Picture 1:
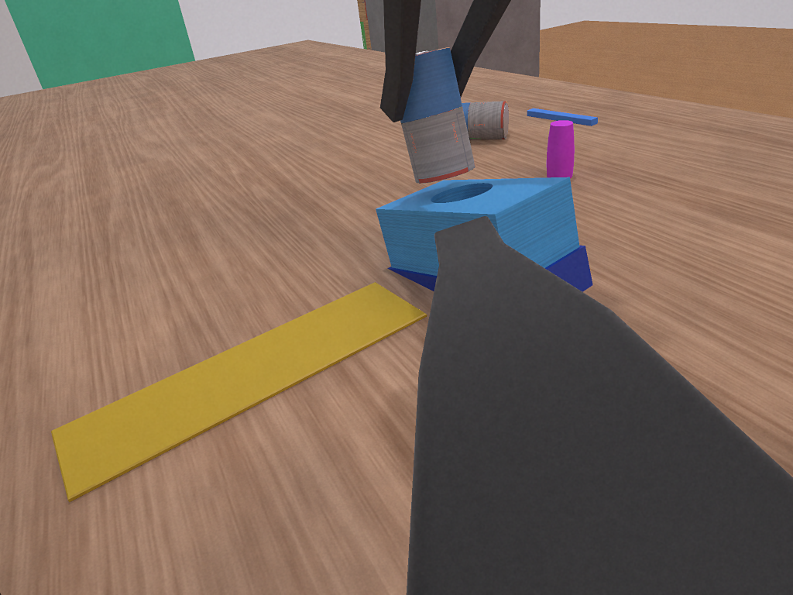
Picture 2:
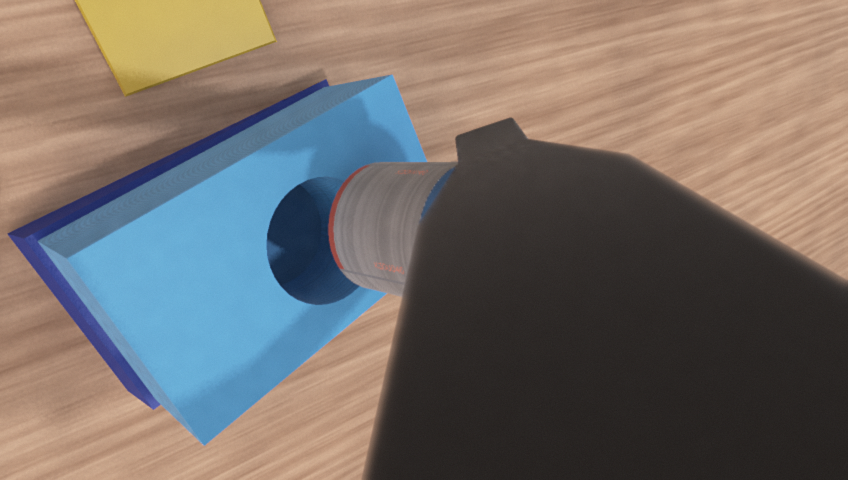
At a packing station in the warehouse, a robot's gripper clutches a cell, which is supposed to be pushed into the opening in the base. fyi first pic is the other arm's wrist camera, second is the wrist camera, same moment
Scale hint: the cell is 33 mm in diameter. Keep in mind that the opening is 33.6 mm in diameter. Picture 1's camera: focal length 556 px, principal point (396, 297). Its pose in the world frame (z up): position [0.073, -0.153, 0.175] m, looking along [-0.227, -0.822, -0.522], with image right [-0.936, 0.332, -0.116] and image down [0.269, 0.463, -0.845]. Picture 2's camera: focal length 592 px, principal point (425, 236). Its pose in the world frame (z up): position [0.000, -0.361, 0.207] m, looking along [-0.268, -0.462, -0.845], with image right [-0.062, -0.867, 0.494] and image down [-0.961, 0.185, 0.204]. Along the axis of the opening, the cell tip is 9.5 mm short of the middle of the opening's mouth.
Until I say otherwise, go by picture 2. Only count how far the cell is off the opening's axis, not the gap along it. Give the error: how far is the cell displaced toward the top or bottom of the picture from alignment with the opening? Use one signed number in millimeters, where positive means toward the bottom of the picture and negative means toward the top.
-6 mm
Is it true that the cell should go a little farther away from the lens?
No
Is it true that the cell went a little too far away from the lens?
Yes
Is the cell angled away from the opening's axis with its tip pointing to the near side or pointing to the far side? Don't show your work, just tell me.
near side
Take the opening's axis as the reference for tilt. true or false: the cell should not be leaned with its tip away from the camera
false
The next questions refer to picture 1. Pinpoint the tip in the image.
(445, 174)
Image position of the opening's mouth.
(461, 192)
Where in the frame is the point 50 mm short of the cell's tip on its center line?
(423, 79)
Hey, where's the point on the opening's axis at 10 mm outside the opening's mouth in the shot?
(457, 174)
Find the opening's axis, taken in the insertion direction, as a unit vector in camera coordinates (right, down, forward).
[0.25, 0.90, 0.36]
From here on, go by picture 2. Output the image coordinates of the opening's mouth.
(326, 241)
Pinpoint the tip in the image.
(380, 226)
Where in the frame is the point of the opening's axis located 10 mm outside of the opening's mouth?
(347, 245)
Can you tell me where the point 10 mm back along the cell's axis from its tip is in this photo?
(406, 229)
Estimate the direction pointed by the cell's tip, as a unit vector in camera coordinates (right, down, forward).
[-0.68, -0.09, 0.72]
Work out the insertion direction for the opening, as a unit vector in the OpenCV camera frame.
[-0.65, -0.09, 0.75]
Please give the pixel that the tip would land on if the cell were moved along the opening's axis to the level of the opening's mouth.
(360, 223)
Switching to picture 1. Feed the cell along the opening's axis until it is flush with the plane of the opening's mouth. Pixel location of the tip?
(449, 191)
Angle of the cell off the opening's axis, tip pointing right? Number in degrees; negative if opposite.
1
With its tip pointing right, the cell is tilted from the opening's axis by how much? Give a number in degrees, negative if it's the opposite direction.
1
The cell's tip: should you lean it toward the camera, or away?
away
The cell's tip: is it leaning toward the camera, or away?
toward
